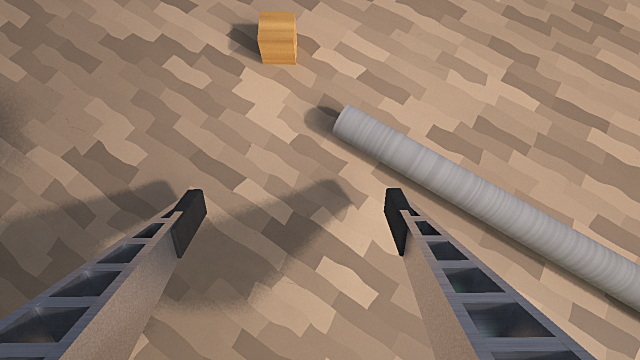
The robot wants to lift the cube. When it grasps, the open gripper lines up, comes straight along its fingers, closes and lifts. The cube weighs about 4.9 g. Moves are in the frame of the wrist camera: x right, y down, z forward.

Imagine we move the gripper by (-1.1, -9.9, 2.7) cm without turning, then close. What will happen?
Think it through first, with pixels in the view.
Open fingertips: (203, 14) and (354, 14)
Their height above the table: 2.7 cm
Way in: clear.
Between the pads: nothing. They close 0.5 cm to the side of it.
Answer: The fingers miss it, and close on air.
